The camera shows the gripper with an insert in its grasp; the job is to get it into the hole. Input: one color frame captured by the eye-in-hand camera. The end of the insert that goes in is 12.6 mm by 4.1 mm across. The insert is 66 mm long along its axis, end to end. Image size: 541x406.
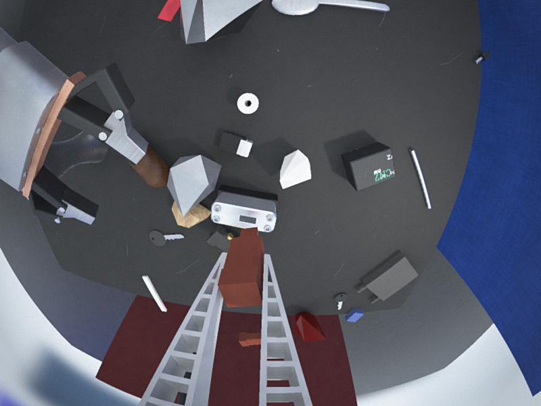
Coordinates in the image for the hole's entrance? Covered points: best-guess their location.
(247, 219)
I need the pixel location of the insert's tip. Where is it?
(249, 229)
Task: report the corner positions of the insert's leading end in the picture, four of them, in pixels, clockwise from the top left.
(241, 228), (257, 226), (258, 231), (242, 233)
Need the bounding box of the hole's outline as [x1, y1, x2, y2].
[238, 215, 256, 224]
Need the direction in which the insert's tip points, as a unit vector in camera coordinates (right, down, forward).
[-0.01, -0.41, 0.91]
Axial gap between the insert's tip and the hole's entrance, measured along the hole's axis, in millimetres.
16.5 mm
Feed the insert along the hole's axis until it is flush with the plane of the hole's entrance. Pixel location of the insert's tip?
(251, 220)
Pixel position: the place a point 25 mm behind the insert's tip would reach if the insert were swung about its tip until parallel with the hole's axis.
(246, 247)
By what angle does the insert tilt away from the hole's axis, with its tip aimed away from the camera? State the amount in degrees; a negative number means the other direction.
-2.6
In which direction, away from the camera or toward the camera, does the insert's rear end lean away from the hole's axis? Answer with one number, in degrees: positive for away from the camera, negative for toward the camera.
2.6
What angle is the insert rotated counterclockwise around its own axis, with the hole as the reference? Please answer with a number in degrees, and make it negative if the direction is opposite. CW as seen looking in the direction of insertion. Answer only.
20.0
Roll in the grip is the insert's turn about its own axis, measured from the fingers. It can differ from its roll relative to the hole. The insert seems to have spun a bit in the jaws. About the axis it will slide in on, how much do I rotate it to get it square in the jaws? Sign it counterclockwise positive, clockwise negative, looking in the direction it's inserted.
-10.6°
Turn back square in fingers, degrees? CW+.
+10.6°
